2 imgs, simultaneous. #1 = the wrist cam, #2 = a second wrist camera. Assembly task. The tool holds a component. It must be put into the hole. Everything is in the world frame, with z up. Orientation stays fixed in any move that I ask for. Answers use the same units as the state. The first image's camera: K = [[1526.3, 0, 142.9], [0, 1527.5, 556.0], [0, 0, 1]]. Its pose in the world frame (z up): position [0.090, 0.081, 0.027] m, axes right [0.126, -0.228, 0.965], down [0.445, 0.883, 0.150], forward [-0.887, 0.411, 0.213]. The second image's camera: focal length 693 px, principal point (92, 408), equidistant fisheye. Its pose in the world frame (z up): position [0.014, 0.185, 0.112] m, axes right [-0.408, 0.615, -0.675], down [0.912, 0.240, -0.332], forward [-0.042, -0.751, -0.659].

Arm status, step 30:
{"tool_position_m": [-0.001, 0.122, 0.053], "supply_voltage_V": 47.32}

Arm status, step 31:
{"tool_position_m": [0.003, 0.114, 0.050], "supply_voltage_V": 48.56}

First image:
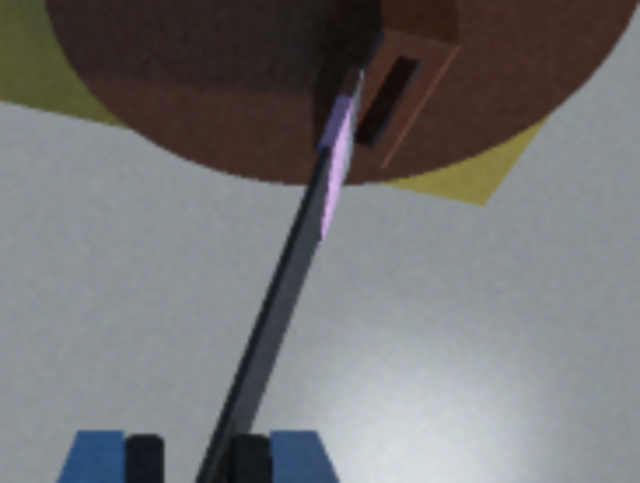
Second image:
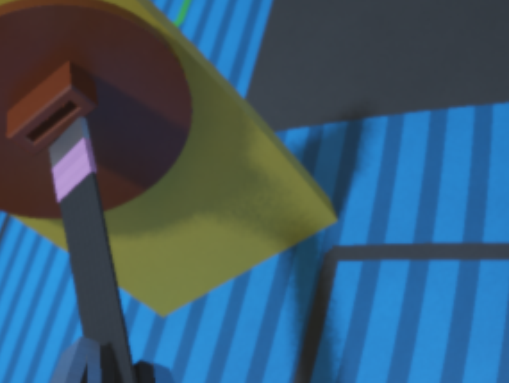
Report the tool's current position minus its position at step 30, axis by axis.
[0.004, -0.008, -0.003]
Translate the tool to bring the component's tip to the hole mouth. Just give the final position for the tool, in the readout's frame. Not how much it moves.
[0.003, 0.113, 0.052]
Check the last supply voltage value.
48.56 V
